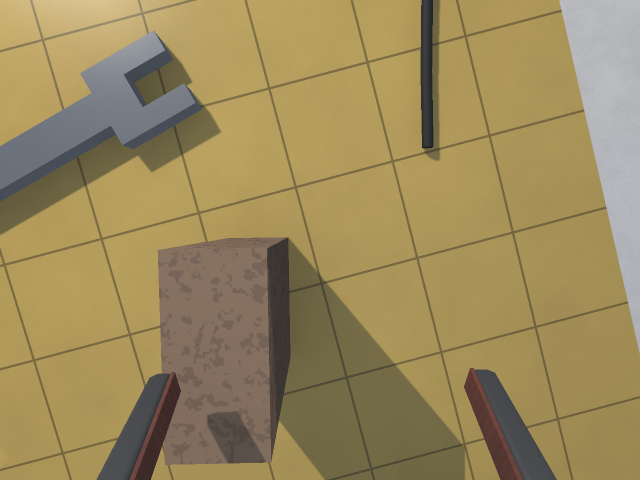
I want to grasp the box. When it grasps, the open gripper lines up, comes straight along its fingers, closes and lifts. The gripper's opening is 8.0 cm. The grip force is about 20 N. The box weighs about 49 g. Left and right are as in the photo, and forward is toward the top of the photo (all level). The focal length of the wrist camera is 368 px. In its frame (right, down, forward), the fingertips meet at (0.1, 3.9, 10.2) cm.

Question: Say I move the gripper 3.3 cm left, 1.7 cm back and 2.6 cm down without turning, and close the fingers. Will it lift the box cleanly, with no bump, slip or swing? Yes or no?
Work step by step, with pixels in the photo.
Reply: Open fingertips: (110, 397) and (340, 394)
Their height above the table: 7.4 cm
Way in: clear.
The fingers overlap it by 2.0 cm from their tips.
Width at the pads: 3.2 cm
Once gripped, the pads press on it head-on.
Weight: about 49 g
Center of mass: (243, 319)
The pads can hold that.
Answer: Yes

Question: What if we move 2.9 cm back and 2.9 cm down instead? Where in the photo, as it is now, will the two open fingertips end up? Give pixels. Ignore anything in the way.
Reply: (209, 427) and (432, 423)

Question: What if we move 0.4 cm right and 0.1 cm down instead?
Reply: (193, 377) and (477, 373)

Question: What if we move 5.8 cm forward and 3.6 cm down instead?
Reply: (212, 184) and (428, 183)

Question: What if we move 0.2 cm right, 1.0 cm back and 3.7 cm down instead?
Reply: (220, 364) and (431, 361)
